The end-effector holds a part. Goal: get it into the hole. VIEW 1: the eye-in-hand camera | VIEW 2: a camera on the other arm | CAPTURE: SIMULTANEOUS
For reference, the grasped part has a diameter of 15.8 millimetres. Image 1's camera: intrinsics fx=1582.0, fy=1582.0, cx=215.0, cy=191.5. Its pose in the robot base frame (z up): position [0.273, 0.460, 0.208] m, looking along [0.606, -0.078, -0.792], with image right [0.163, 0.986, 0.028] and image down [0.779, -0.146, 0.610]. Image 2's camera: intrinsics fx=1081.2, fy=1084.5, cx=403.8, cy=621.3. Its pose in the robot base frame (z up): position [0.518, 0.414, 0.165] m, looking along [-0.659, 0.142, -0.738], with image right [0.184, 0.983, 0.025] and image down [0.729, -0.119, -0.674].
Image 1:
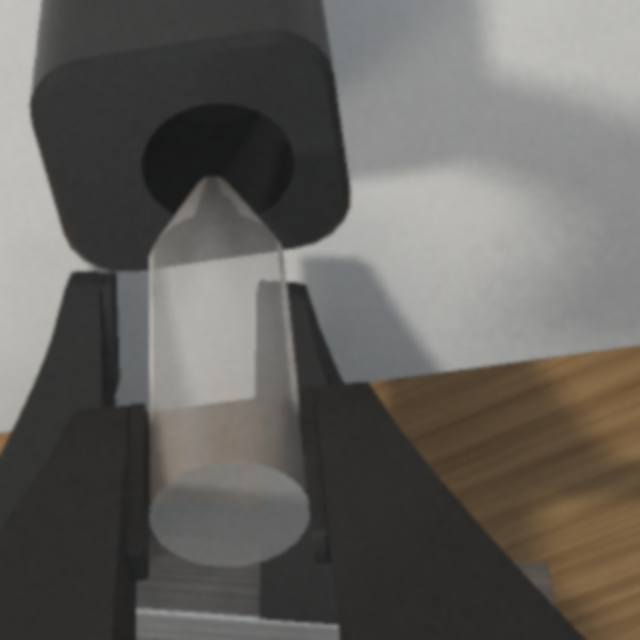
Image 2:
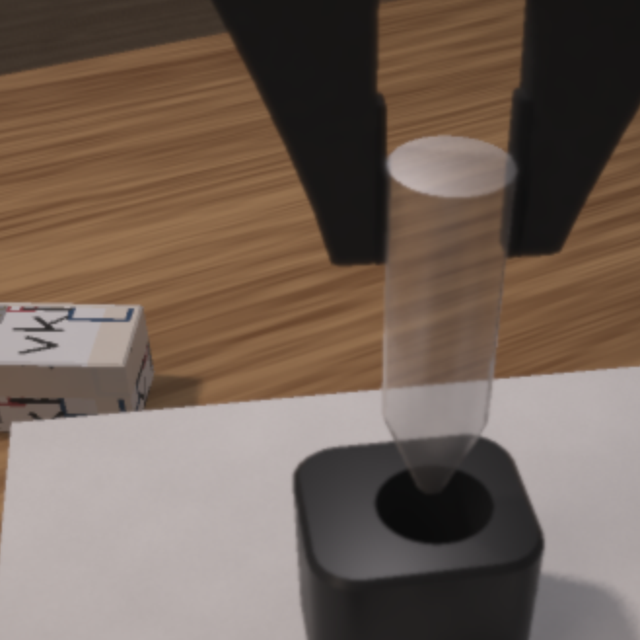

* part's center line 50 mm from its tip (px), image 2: x=451, y=177

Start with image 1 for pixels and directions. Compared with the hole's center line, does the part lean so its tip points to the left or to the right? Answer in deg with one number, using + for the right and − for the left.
0

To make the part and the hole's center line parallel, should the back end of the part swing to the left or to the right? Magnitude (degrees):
0°
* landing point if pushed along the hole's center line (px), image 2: x=429, y=505
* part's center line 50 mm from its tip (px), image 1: x=229, y=503
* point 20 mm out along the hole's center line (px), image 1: x=223, y=269

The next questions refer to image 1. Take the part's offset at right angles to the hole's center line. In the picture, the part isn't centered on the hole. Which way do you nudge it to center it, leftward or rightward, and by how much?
Rightward, 0.8 mm

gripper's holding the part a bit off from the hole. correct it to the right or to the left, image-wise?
to the right
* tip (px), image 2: x=430, y=485
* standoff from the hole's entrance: 4.2 mm
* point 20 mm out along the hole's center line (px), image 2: x=440, y=400
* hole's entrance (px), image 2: x=434, y=503
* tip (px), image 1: x=212, y=189
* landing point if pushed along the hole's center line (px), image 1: x=211, y=168
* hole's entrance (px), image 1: x=218, y=166
